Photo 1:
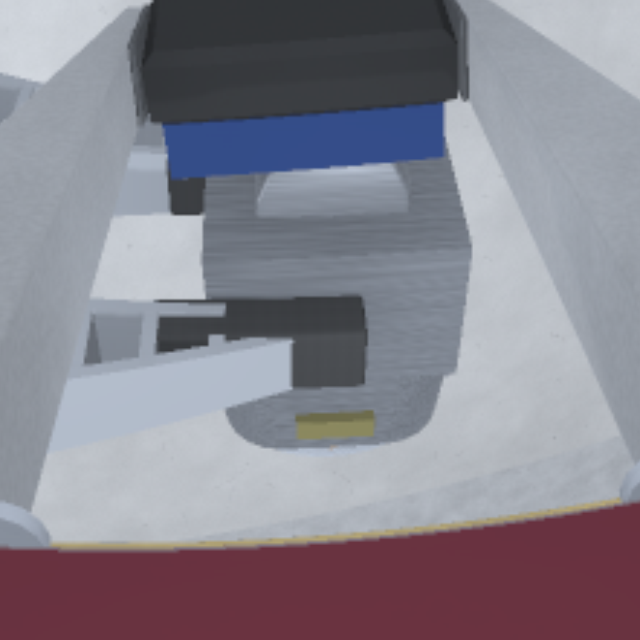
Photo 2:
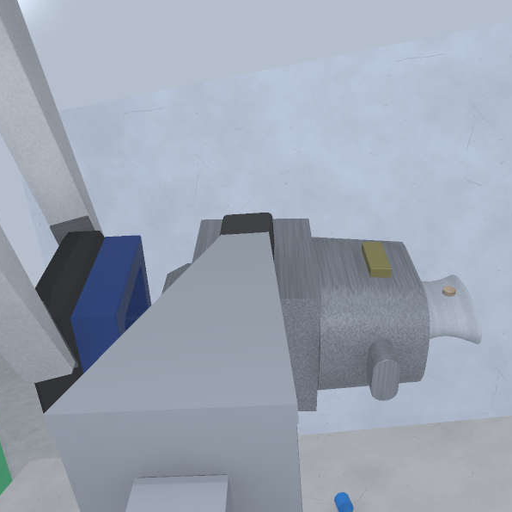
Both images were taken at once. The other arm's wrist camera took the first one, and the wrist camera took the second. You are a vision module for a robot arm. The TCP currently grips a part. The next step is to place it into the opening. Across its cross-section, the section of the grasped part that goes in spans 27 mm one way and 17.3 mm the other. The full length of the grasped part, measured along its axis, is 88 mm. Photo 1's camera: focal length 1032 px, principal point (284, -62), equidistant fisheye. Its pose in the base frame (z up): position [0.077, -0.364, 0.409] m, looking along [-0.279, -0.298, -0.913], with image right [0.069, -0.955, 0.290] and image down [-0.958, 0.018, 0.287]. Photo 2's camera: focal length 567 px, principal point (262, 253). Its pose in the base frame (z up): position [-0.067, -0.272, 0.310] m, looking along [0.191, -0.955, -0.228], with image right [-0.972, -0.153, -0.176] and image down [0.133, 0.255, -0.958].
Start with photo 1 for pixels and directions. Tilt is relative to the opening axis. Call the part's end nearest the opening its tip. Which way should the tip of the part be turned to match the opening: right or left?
Left
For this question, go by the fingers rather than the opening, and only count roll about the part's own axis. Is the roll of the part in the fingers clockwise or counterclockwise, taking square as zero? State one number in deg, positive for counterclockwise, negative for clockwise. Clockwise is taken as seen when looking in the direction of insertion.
0
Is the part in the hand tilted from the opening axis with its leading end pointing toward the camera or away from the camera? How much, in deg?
1° toward
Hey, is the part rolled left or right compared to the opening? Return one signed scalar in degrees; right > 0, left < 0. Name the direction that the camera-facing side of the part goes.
0
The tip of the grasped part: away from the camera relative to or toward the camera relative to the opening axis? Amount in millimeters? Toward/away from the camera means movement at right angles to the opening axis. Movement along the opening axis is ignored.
0.1 mm away
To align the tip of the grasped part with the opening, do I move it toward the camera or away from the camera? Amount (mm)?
0.1 mm toward
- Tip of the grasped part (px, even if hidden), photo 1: (330, 140)
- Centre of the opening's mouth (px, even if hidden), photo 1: (303, 109)
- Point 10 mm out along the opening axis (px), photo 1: (306, 155)
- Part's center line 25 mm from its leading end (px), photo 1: (330, 243)
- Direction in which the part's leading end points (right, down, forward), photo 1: [-0.03, -0.89, -0.46]
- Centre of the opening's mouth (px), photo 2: (138, 320)
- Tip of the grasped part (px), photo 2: (164, 310)
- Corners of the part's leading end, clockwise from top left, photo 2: (167, 272), (171, 308), (161, 350), (156, 311)
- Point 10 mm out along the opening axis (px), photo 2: (173, 318)
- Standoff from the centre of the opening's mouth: 7.1 mm
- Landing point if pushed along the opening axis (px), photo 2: (140, 311)
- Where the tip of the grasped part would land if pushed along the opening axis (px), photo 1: (328, 106)
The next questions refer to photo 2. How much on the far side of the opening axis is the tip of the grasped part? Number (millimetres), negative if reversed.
3.6
